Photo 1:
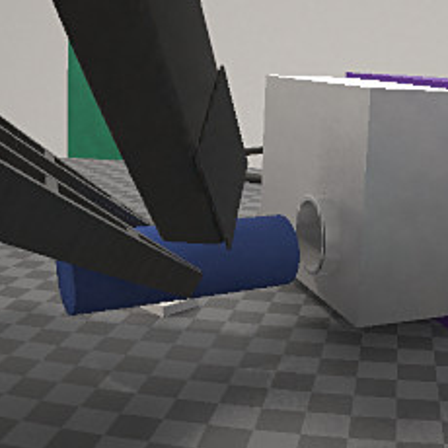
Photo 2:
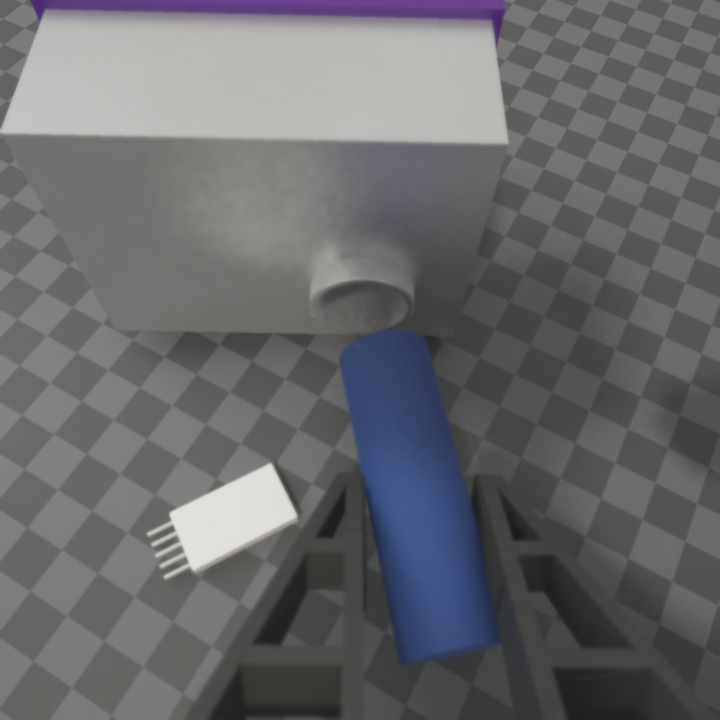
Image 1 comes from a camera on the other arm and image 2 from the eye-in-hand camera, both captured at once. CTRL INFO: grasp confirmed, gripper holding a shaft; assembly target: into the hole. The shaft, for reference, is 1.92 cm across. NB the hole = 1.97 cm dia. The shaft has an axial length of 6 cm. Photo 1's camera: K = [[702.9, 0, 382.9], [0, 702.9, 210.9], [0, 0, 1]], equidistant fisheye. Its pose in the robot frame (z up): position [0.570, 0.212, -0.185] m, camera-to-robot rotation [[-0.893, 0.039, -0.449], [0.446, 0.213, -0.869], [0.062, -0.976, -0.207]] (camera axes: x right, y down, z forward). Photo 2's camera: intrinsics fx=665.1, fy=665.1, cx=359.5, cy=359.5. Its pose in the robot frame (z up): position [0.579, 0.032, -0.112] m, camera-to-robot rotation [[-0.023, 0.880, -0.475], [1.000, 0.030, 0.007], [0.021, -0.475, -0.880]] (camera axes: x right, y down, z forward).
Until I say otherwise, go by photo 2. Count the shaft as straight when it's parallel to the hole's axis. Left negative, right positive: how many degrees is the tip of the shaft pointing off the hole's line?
-11°

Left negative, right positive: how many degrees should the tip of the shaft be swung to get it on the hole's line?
11°

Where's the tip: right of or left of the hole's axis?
Right

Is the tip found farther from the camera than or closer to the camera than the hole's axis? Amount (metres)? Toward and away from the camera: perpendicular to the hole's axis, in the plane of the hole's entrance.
Farther, 0.002 m

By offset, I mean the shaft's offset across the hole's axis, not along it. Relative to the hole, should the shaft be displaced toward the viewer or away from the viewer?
Toward the viewer

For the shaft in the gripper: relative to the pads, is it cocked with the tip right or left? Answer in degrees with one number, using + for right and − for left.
-11
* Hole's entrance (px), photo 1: (308, 235)
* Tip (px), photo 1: (281, 249)
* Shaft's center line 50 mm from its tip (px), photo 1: (102, 270)
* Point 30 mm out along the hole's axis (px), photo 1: (204, 241)
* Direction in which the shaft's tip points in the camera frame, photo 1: [0.78, -0.07, 0.62]
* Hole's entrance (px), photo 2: (362, 309)
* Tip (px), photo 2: (383, 354)
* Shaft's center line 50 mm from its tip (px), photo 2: (440, 596)
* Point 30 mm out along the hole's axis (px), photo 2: (361, 438)
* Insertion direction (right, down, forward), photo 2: [0.01, -0.88, 0.47]
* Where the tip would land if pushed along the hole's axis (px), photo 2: (382, 315)
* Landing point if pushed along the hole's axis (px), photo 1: (314, 247)

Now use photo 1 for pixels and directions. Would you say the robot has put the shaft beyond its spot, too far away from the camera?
No

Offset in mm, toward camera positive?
4 mm

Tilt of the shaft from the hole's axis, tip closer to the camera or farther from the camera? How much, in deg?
Farther, 11°

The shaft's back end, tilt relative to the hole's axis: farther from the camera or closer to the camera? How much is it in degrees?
Closer, 11°
